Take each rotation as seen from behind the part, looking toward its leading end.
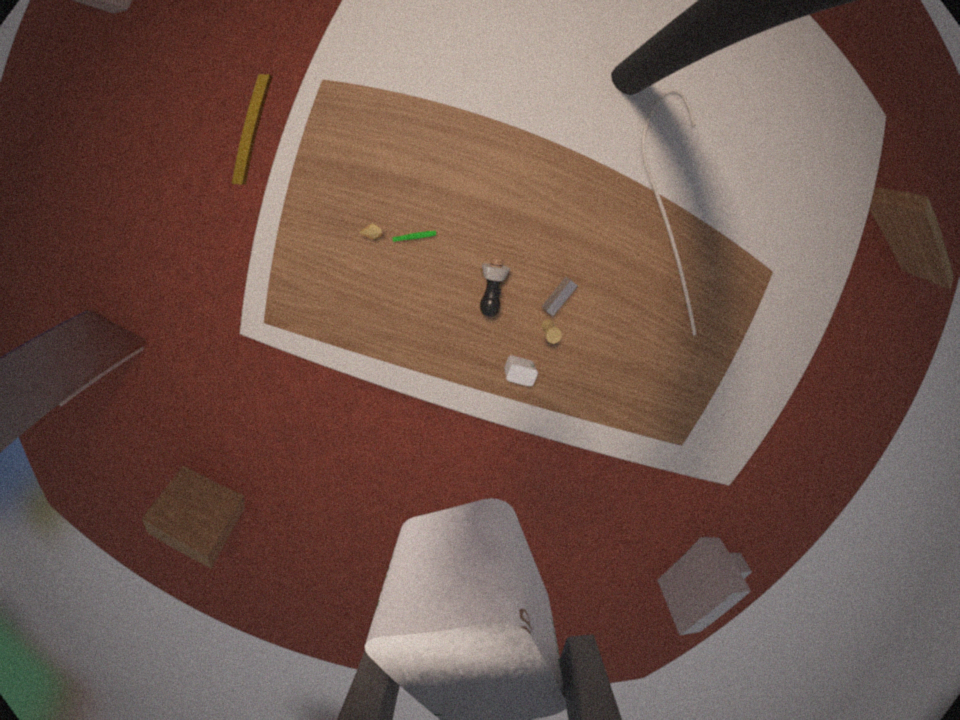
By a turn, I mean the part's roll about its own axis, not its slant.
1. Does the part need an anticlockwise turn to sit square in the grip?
no
